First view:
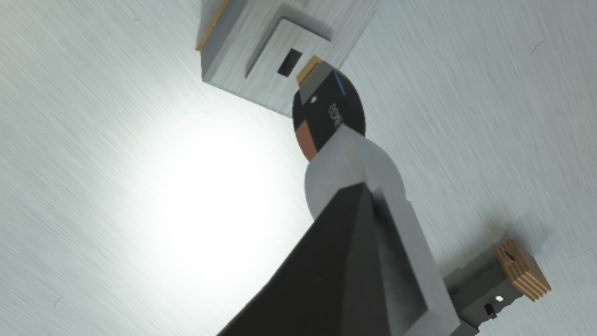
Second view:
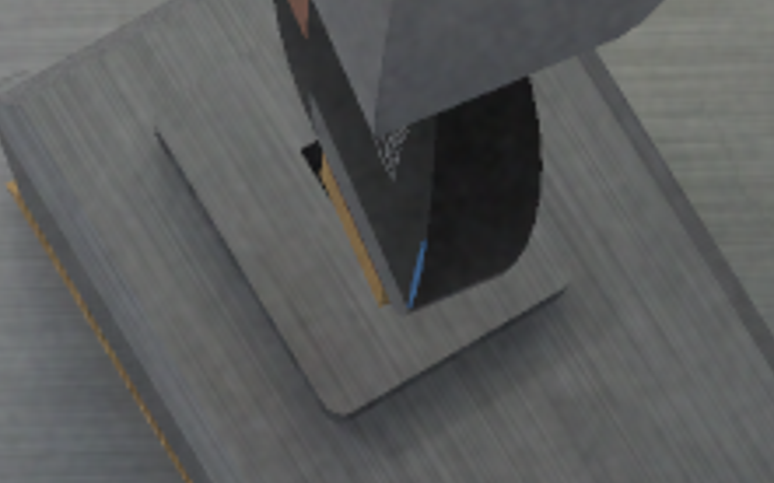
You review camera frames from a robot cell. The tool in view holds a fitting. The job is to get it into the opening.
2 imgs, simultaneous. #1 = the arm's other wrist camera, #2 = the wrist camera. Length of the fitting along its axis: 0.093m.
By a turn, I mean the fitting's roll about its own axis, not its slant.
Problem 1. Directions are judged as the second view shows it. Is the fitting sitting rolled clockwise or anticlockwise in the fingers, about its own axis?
Anticlockwise

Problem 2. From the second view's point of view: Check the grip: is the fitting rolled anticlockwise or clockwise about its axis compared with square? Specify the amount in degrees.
26 degrees anticlockwise

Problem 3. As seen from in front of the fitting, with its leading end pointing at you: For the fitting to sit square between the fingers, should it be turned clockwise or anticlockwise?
Anticlockwise

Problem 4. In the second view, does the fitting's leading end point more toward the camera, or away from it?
Away

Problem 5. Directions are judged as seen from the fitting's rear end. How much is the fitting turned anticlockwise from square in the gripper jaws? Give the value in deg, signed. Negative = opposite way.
26
